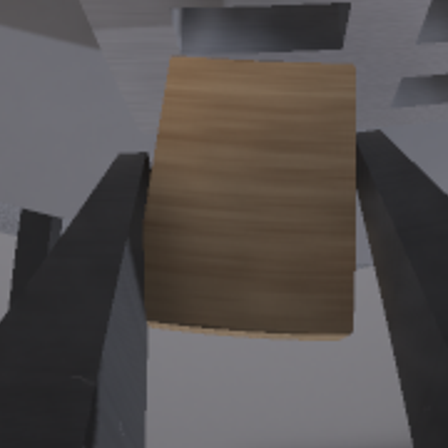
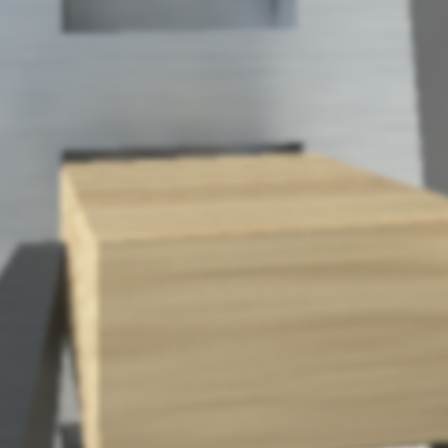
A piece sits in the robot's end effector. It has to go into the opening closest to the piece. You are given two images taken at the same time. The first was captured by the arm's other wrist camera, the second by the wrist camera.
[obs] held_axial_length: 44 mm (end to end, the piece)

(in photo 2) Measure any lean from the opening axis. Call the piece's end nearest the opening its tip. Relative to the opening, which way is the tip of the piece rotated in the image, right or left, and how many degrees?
Left, 5 degrees
